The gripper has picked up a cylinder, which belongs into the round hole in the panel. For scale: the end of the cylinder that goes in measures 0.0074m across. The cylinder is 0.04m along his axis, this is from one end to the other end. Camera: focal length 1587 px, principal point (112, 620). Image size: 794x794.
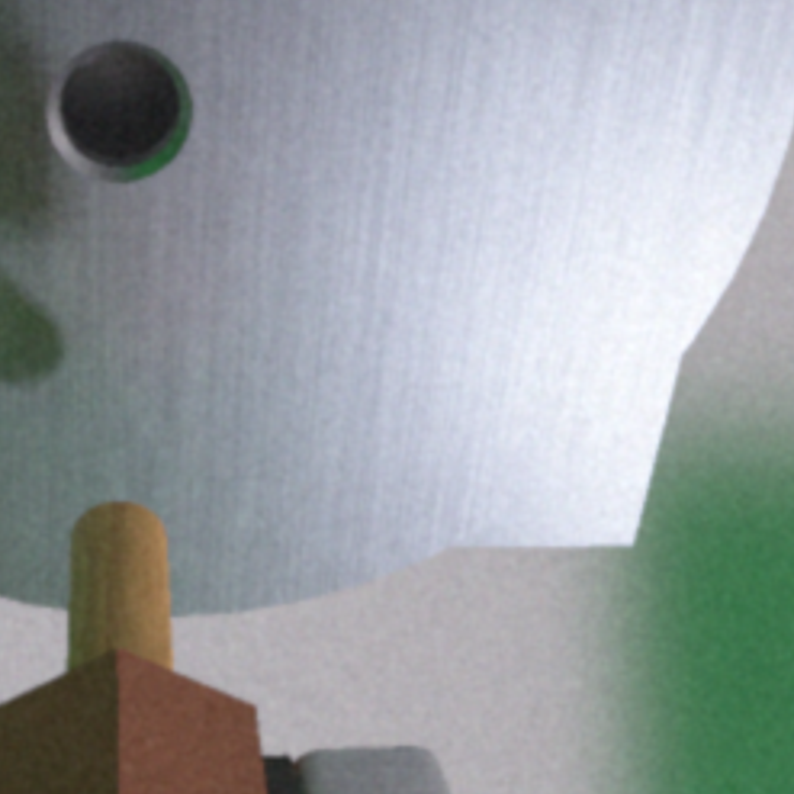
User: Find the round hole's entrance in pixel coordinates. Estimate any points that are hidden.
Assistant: (119, 113)
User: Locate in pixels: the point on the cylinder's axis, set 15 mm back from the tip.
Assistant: (119, 660)
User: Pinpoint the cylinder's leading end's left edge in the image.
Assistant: (79, 537)
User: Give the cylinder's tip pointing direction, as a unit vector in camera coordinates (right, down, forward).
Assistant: [0.00, -0.61, 0.79]
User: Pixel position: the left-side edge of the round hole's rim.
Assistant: (58, 116)
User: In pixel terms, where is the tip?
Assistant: (118, 536)
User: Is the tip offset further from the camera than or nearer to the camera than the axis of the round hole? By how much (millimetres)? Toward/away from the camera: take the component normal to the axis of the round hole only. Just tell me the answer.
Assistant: further, 27.5 mm
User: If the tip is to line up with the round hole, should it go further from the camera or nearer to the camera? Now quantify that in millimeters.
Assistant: nearer, 27.5 mm
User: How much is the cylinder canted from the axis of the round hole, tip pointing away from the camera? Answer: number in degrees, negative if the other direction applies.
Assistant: 1.1
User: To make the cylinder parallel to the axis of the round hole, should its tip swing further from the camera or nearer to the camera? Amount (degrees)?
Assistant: nearer, 1.1 degrees
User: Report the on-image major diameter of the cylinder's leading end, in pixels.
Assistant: 79 px
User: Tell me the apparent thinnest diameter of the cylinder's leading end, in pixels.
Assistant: 64 px
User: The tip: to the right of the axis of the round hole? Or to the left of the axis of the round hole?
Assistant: left
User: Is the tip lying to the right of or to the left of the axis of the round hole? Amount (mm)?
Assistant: left, 1.5 mm
